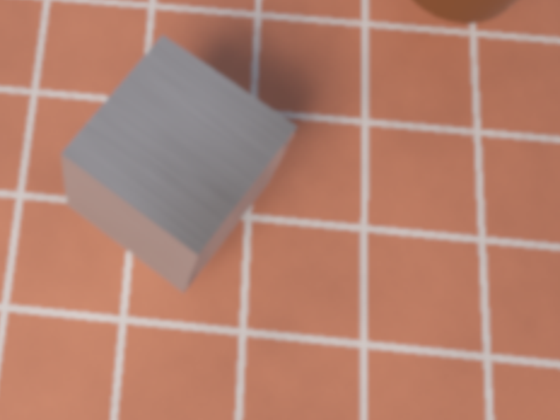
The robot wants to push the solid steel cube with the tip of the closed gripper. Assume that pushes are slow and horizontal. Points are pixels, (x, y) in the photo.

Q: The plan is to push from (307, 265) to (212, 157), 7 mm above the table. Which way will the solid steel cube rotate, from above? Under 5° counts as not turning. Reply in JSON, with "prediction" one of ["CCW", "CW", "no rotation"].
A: {"prediction": "CCW"}
